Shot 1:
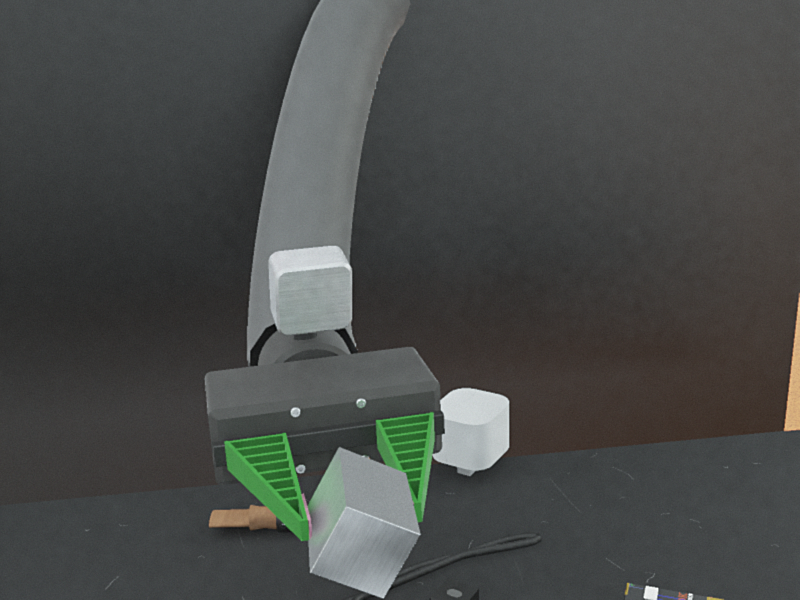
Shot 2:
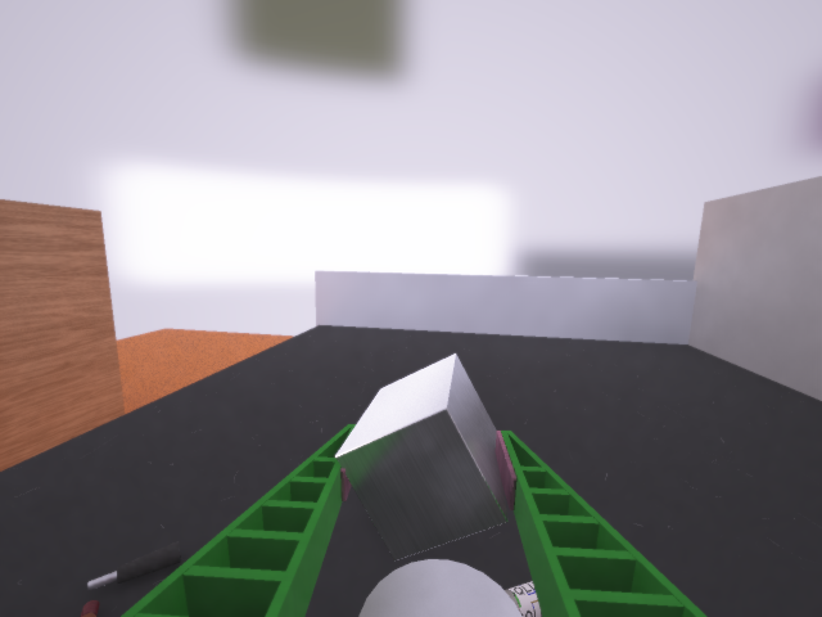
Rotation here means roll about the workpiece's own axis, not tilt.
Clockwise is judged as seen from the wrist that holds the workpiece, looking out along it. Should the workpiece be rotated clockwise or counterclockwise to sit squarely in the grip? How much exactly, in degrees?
29.3 degrees clockwise
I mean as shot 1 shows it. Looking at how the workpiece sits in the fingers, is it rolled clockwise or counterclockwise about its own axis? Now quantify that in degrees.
29.3 degrees clockwise
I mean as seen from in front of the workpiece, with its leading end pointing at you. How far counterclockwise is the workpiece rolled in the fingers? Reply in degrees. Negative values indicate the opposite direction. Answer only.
-29.3
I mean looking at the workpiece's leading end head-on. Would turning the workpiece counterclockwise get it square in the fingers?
Yes
